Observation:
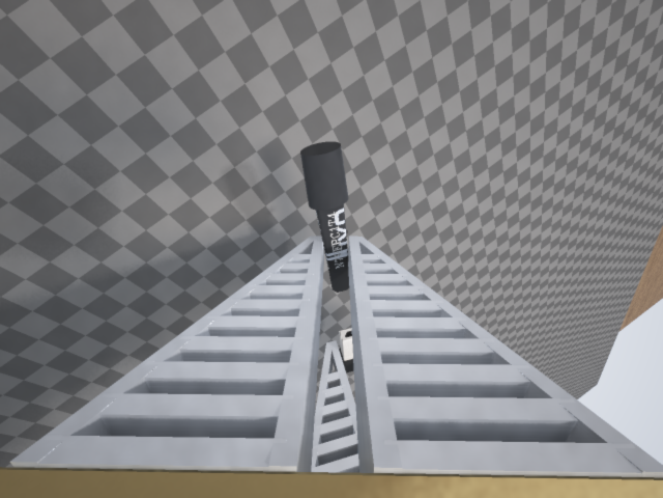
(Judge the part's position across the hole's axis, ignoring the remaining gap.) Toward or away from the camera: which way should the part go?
Toward the camera

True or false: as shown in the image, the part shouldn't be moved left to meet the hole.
True

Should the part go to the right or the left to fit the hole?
It should go to the right.

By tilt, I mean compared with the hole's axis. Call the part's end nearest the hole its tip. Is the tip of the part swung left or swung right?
It's swung right.

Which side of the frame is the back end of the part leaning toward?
Left

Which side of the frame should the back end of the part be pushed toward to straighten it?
Right

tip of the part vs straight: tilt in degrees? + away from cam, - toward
+7°
